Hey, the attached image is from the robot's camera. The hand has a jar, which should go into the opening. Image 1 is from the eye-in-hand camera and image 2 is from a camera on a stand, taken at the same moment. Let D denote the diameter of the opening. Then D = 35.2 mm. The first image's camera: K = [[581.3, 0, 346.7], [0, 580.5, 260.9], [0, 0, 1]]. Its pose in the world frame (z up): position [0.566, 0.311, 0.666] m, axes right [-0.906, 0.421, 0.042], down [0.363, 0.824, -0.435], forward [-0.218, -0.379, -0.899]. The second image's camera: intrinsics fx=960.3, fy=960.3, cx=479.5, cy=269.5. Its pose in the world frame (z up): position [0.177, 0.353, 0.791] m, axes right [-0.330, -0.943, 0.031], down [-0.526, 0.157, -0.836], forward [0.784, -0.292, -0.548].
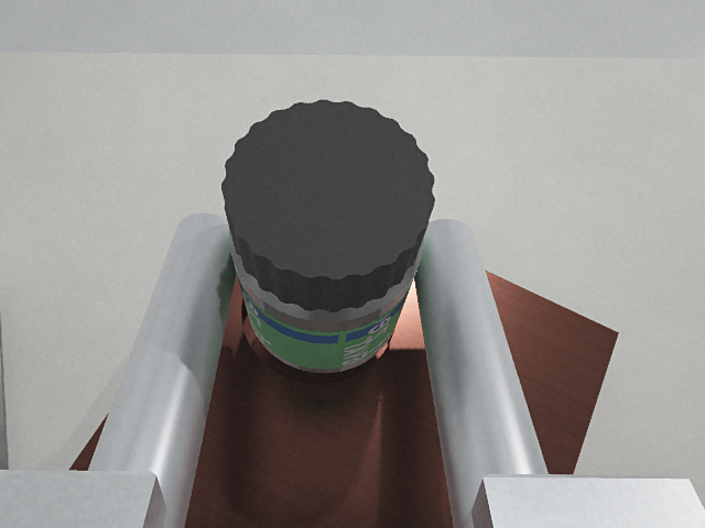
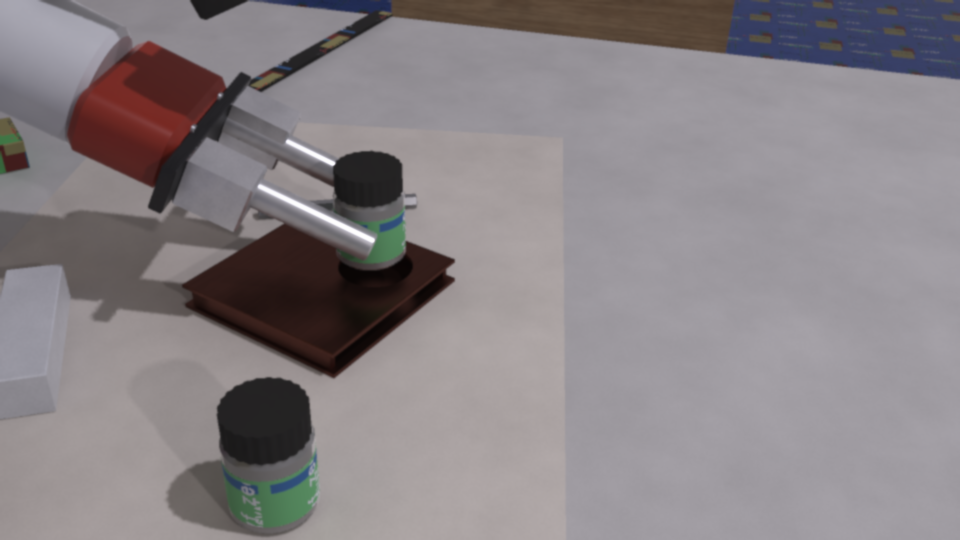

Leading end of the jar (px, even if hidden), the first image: [324, 301]
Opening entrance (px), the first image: [319, 306]
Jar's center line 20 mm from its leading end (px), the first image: [326, 260]
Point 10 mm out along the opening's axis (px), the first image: [319, 289]
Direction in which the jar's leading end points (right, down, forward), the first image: [-0.05, 0.44, 0.90]
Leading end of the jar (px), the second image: [371, 253]
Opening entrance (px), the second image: [375, 266]
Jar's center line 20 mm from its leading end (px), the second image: [369, 216]
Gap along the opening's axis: 7.4 mm
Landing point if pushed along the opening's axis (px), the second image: [371, 266]
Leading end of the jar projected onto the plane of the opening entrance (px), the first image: [323, 314]
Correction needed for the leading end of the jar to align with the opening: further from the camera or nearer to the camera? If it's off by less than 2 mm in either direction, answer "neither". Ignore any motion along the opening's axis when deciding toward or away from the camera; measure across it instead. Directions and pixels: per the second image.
neither
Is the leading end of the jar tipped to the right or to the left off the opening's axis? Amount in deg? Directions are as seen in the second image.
0 degrees
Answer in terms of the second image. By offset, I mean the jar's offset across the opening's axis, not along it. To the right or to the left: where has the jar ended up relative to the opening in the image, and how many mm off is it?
To the left, 1.9 mm
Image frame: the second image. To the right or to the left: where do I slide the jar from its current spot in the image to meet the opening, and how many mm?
To the right, 1.9 mm
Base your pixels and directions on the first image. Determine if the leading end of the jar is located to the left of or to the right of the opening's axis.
Right
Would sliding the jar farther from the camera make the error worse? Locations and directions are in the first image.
No
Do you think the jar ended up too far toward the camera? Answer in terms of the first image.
Yes
